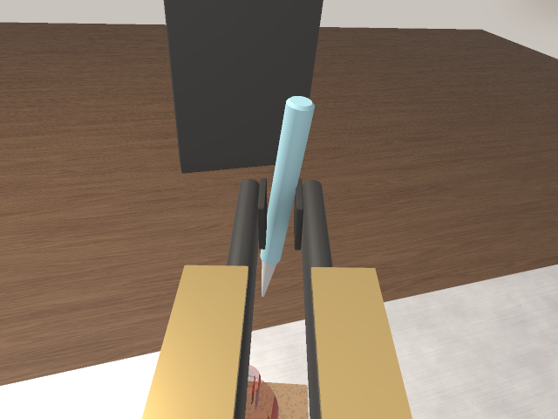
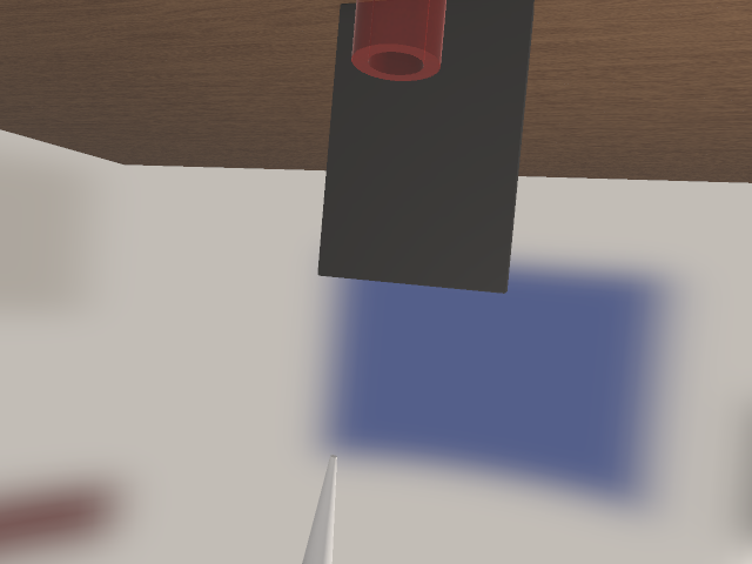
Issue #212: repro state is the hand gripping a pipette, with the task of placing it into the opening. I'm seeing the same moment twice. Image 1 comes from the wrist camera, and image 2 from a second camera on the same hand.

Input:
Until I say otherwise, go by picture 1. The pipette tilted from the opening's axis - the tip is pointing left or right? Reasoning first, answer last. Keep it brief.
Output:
Tip at [262, 295]
50 mm back along its center line: [277, 221]
If it were straight, that would be at [269, 217]
The difference has a component of 7.9 px right
At about 2.48 px/mm, that's 7.9 / 2.48 = 3.2 mm
Its back end leans asin(3.2 / 50) = 4° that way, so its tip points left
So: Left
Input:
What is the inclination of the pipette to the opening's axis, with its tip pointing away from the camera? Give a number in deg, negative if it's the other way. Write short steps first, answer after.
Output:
If it were straight, the pipette would be seen about 38° from end-on
It's seen about 36° from end-on
Its back end leans 38 - 36 = 2° closer to the camera, so its tip points farther from the camera
So: 2
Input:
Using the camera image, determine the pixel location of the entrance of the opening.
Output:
[245, 378]
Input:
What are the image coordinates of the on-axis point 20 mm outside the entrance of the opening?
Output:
[246, 362]
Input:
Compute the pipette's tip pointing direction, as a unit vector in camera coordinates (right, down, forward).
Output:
[-0.15, 0.75, 0.65]
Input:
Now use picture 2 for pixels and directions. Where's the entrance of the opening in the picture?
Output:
[395, 64]
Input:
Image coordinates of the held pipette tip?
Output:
[333, 456]
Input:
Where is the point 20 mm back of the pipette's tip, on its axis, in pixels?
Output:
[319, 548]
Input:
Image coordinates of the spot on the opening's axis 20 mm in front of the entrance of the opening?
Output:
[387, 159]
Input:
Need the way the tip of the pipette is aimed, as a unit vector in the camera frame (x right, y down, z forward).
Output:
[0.15, -0.99, 0.01]
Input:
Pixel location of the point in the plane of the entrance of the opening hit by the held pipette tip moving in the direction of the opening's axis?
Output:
[367, 61]
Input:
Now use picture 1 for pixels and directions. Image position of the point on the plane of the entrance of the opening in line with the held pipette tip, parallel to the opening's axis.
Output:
[255, 379]
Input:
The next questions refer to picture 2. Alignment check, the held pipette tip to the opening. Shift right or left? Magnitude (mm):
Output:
Right, 6.0 mm
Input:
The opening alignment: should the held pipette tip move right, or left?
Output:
Right
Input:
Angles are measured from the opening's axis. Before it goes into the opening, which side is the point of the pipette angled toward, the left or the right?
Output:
It's angled toward the right.
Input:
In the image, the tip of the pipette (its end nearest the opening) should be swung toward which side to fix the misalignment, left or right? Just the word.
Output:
left
